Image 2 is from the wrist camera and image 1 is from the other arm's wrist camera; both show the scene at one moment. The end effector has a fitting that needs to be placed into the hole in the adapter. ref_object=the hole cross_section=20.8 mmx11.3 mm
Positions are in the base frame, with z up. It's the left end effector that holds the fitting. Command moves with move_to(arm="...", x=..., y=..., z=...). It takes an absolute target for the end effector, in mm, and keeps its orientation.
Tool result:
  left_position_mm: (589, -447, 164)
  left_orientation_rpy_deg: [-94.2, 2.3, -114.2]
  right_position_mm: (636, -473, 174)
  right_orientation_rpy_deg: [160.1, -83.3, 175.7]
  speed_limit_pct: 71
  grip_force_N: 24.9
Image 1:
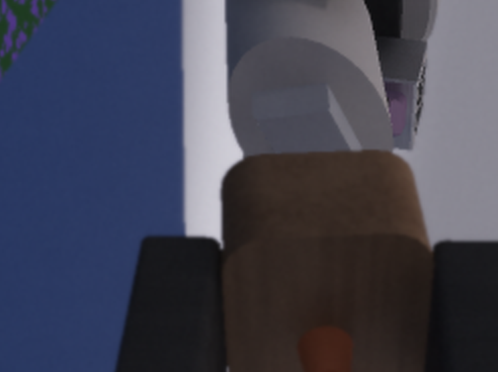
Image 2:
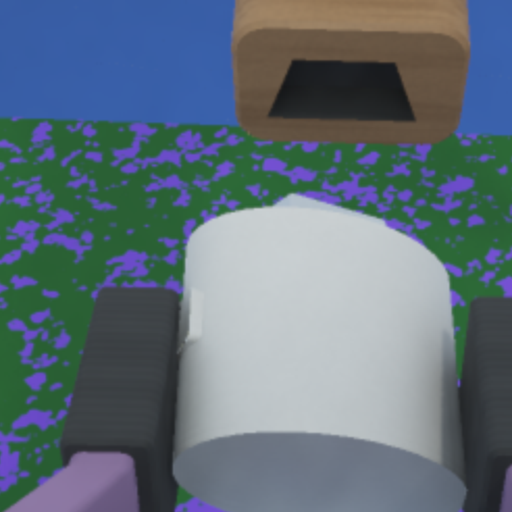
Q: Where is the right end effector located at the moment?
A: (636, -473, 174)
